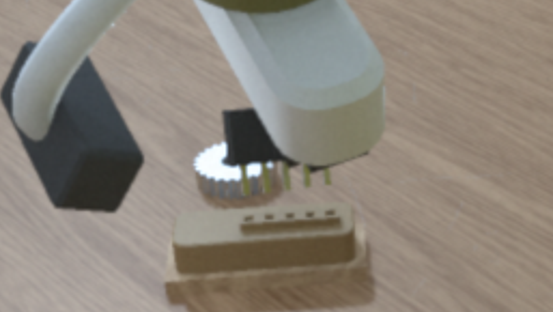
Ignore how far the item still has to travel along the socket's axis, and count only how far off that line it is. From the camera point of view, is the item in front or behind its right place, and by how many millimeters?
In front, 20 mm
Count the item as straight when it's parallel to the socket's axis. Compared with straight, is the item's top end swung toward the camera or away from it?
The top end is swung away from the camera.
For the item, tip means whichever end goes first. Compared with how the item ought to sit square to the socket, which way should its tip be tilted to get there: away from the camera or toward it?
Away from the camera
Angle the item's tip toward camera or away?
away
